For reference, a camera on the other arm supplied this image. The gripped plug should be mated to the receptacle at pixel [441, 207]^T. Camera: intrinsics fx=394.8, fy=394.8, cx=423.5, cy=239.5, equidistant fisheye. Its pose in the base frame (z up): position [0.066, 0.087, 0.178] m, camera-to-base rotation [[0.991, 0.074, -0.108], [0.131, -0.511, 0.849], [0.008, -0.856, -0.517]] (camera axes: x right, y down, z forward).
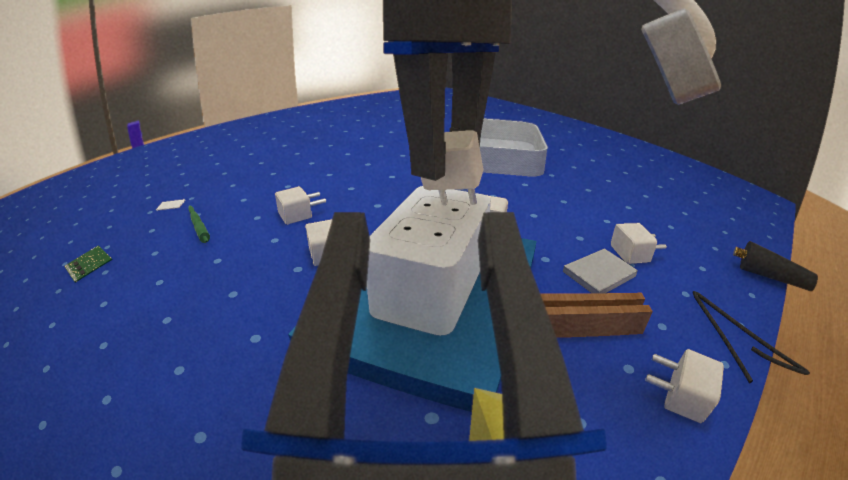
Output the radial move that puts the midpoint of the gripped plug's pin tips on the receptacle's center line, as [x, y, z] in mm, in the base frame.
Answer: [-11.7, 1.4, 0.0]
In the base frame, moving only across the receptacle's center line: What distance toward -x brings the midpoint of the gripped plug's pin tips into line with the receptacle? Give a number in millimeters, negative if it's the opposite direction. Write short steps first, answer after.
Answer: Move to the right ≈ -11.6 mm, along [1.00, 0.05, 0.00]
Move further from the camera ≈ 2.0 mm, along [-0.05, 1.00, 0.00]
x: -11.6 × 1.0 + 2.0 × -0.05 = -11.7 mm
=> 11.7
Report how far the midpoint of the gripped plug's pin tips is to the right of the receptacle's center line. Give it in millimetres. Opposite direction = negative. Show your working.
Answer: Tip at x=459, y=203, receptacle at x=441, y=207
Gap along the axis ≈ 4.2 mm
Pushed straight in, it lands at x=458, y=209
Its miss has a component of 18.0 px to the right
Scale that way ≈ 1.55 px/mm
Offset = 18.0 / 1.55 = 11.6 mm
=> 11.6
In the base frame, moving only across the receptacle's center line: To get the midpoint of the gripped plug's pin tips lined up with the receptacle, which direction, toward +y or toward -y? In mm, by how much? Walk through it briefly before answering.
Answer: Move to the right ≈ -11.6 mm, along [1.00, 0.05, 0.00]
Move further from the camera ≈ 2.0 mm, along [-0.05, 1.00, 0.00]
y: -11.6 × 0.05 + 2.0 × 1.0 = 1.4 mm
=> 1.4 mm +y
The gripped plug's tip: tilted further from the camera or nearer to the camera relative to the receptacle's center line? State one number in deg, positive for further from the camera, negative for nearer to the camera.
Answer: 9
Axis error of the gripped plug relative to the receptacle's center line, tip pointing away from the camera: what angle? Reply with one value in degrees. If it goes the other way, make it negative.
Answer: 9
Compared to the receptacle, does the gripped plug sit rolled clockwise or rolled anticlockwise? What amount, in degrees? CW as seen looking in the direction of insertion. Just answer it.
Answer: 3° anticlockwise
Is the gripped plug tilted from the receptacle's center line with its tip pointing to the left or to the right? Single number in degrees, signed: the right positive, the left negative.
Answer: 13
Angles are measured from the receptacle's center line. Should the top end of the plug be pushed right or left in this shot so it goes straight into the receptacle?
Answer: Right.
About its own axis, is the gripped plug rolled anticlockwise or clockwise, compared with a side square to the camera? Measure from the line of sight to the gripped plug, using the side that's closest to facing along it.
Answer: clockwise
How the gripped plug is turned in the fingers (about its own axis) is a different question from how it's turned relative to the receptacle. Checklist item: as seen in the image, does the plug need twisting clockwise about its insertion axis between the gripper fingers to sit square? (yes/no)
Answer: Yes
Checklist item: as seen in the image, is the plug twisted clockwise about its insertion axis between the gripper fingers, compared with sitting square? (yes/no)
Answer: No
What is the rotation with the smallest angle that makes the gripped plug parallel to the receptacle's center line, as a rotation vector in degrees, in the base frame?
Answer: [-10, 12, 0]
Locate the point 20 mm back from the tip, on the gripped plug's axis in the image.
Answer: x=453, y=177
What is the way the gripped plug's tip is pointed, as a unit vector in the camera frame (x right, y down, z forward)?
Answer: [0.23, 0.75, 0.62]
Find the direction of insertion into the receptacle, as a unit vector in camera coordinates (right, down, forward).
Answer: [-0.01, 0.86, 0.52]
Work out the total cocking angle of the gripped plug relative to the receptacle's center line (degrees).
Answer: 16
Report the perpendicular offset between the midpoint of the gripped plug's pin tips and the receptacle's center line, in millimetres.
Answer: 11.8
